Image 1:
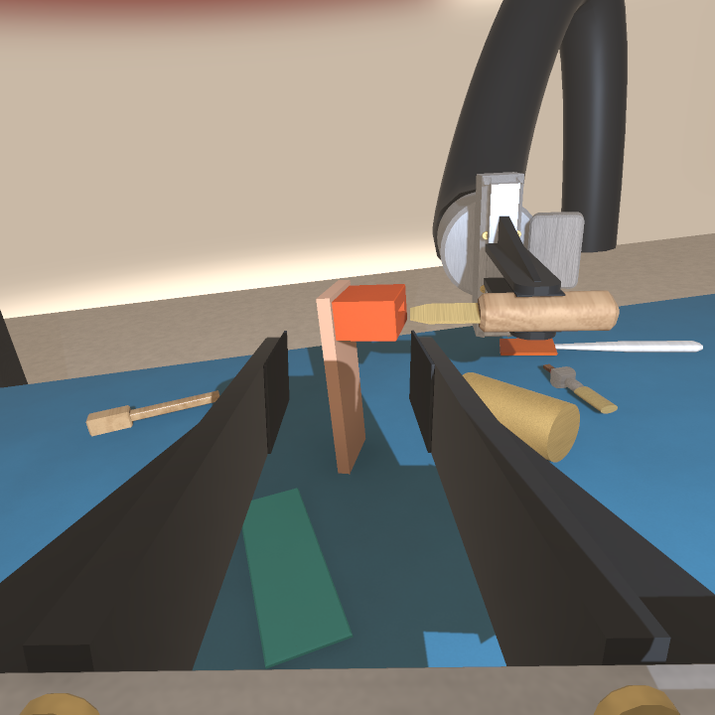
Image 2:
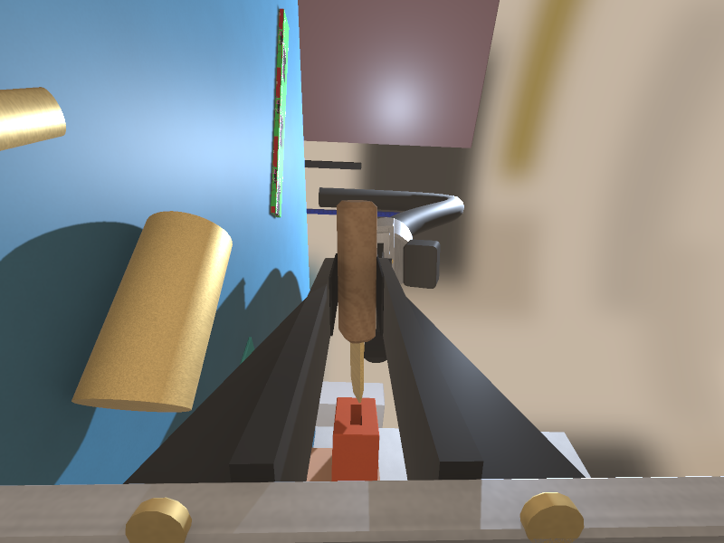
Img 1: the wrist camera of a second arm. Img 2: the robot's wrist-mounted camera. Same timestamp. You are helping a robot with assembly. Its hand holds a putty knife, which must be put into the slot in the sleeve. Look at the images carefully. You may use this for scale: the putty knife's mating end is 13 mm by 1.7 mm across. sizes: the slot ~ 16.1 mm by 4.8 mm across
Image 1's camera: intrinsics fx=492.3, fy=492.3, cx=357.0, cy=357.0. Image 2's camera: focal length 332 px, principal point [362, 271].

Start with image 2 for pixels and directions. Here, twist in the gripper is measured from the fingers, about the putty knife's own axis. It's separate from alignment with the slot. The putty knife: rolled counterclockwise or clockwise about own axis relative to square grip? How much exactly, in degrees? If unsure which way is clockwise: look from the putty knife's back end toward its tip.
19° counterclockwise
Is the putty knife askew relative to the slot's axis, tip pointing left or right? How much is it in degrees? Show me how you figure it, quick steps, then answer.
Tip at [356, 397]
50 mm back along its center line: [356, 291]
If it were straight, that would be at [361, 287]
The difference has a component of 4.1 px left
At about 2.39 px/mm, that's 4.1 / 2.39 = 1.7 mm
Its back end leans asin(1.7 / 50) = 2° that way, so its tip points right
So: 2° right
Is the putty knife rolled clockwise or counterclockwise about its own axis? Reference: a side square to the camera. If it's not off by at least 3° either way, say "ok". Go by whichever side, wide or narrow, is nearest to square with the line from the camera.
Counterclockwise
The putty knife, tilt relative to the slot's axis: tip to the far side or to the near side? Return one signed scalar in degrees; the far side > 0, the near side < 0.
8
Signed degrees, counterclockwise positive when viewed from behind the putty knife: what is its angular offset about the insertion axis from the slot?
+19
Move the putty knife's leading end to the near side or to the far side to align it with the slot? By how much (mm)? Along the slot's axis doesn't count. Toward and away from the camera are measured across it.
5.2 mm to the near side
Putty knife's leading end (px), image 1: [410, 314]
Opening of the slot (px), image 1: [401, 311]
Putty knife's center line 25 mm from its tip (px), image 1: [467, 312]
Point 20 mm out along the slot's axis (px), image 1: [445, 310]
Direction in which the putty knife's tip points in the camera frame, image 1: [-0.99, 0.01, 0.12]
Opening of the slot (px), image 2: [356, 414]
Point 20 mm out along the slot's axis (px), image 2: [357, 370]
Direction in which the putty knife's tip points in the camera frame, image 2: [0.00, 0.97, 0.26]
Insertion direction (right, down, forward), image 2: [-0.04, 0.99, 0.12]
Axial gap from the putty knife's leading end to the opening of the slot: 4.9 mm
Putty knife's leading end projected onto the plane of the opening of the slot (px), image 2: [356, 407]
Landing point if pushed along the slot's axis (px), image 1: [399, 314]
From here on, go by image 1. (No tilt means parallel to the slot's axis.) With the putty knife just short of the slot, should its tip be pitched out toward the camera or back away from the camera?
Back away from the camera
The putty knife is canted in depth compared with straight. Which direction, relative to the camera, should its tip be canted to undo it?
Away from the camera
